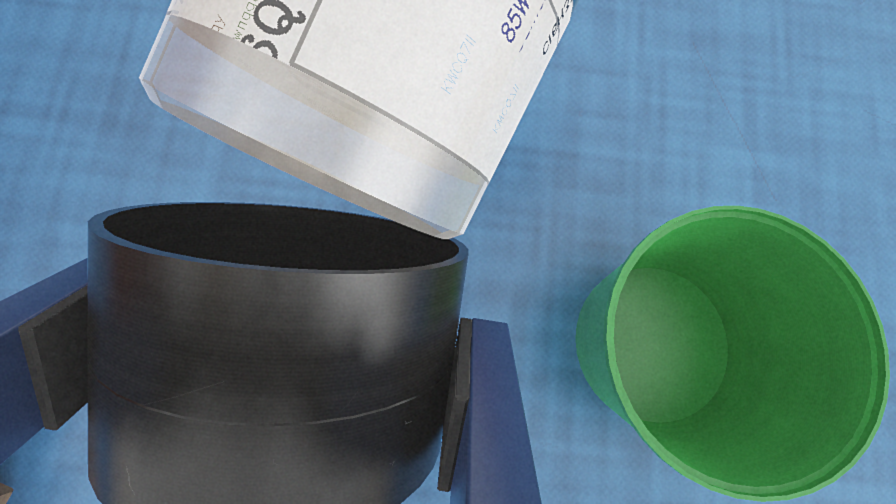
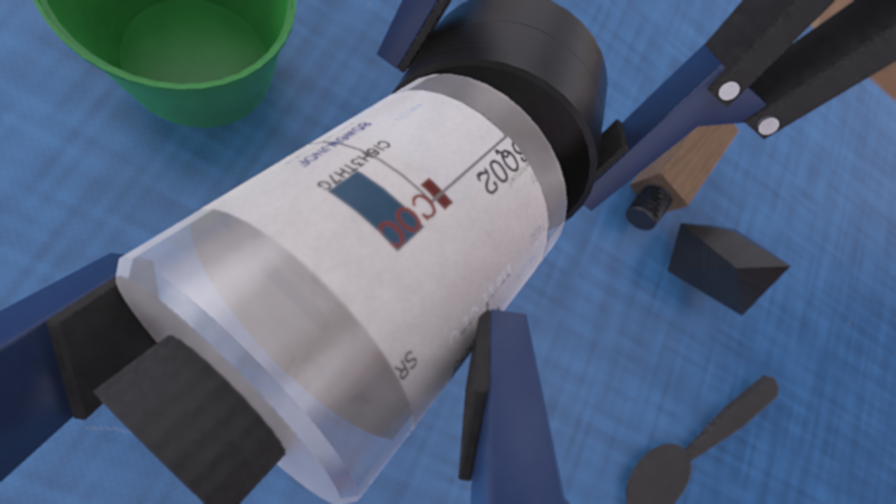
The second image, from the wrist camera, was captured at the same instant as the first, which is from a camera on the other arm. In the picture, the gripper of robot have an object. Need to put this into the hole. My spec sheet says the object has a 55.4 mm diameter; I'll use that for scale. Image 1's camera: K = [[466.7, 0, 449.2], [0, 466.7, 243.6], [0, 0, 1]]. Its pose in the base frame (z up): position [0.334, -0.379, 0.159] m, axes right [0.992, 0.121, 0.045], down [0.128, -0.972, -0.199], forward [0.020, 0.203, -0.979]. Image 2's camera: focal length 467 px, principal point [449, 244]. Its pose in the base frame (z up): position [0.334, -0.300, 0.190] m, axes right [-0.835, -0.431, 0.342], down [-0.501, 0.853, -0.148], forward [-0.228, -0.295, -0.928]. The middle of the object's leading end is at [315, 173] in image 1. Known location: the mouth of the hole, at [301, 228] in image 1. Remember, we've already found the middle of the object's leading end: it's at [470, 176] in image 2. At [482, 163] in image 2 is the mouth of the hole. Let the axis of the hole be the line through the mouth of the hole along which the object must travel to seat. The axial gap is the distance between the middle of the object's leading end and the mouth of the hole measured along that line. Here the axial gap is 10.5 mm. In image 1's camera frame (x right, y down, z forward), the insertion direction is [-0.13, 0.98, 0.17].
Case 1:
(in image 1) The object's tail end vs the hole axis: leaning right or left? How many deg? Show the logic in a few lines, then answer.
Leading end at [315, 173]
20 mm back along its center line: [364, 67]
If it were straight, that would be at [325, 52]
The difference has a component of 40.8 px right
At about 6.16 px/mm, that's 40.8 / 6.16 = 6.6 mm
Its tail end leans asin(6.6 / 20) = 19° that way, so its leading end points left
=> right, 19°
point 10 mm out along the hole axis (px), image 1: [305, 173]
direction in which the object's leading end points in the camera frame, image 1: [-0.44, 0.89, 0.07]
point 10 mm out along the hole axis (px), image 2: [473, 187]
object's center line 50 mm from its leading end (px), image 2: [334, 299]
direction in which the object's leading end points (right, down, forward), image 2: [0.57, -0.57, 0.59]
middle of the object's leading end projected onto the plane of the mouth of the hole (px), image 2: [480, 152]
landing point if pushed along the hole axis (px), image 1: [310, 232]
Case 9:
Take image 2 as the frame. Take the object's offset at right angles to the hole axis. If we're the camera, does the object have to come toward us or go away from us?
away from us
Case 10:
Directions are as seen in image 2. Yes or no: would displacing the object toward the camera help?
No
